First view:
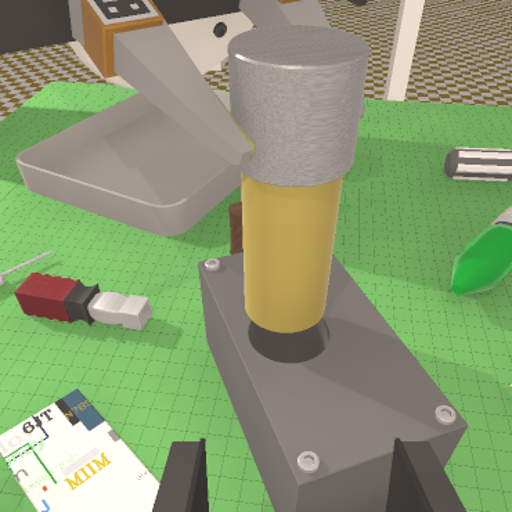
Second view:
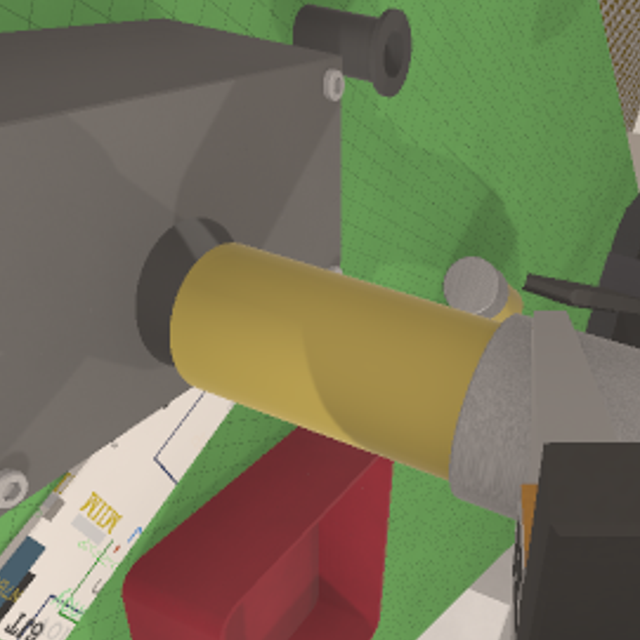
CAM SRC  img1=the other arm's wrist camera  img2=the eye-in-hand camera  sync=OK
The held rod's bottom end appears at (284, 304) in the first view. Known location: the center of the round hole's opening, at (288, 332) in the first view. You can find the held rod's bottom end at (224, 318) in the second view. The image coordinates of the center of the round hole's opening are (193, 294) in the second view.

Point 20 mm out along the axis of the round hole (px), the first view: (291, 293)
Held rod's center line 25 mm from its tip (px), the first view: (287, 249)
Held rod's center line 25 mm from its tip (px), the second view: (332, 354)
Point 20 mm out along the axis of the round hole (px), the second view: (274, 321)
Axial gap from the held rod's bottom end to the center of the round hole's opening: 1.10 cm
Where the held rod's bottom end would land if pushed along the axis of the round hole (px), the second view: (179, 303)
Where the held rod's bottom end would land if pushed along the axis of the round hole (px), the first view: (283, 325)
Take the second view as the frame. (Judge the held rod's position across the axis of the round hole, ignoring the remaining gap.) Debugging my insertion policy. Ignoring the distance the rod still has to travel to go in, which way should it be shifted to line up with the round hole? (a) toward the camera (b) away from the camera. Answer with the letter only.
b
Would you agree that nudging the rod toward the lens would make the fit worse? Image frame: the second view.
Yes
